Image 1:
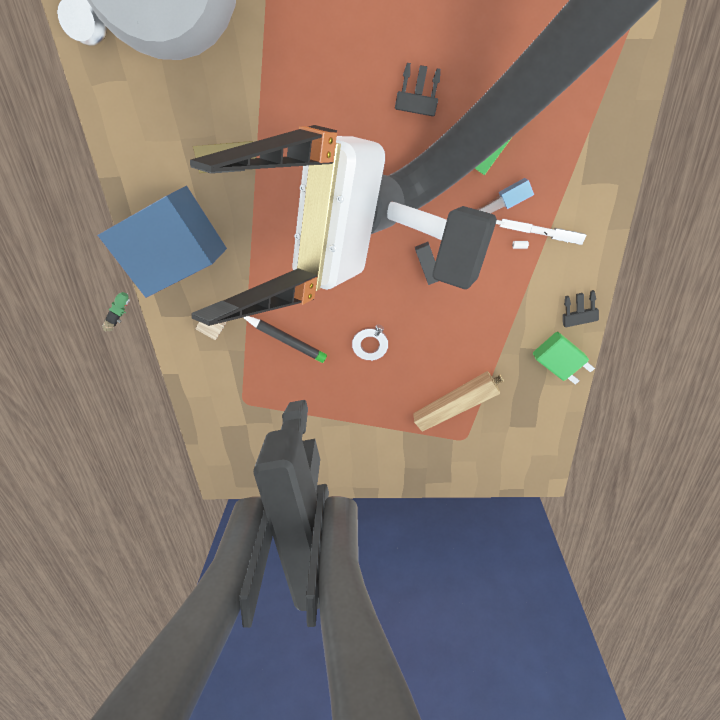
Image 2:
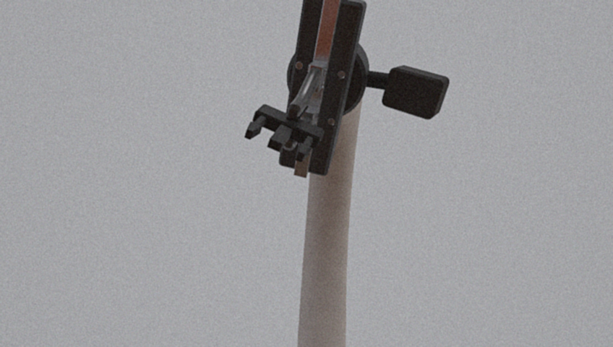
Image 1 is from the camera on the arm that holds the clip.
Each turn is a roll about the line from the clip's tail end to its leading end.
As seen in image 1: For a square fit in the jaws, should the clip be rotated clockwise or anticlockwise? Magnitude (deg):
11 deg clockwise

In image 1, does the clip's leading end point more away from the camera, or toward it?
away
